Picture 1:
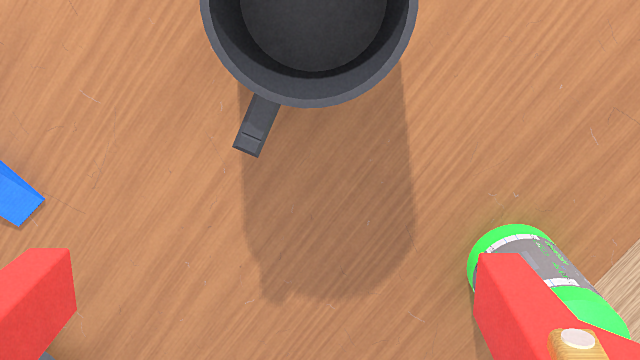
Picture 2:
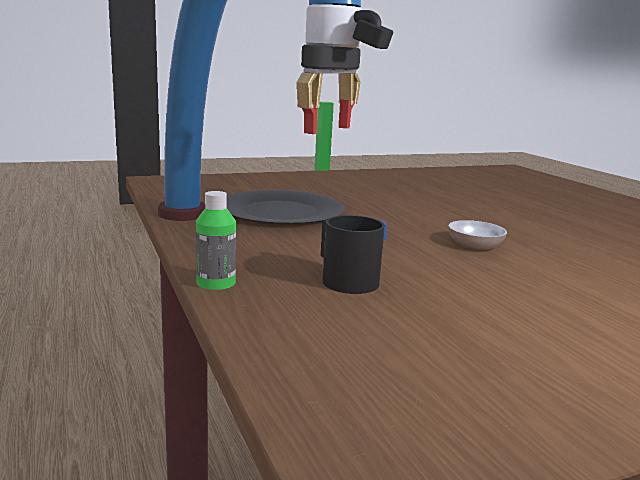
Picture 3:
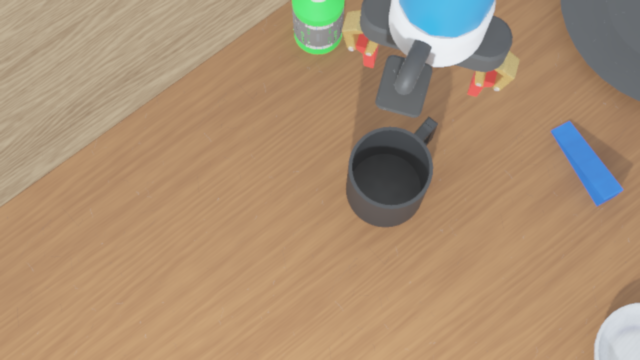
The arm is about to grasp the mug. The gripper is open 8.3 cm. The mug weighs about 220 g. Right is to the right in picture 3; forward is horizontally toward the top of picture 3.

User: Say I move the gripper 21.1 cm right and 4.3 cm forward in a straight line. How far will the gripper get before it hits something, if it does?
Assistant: All the way
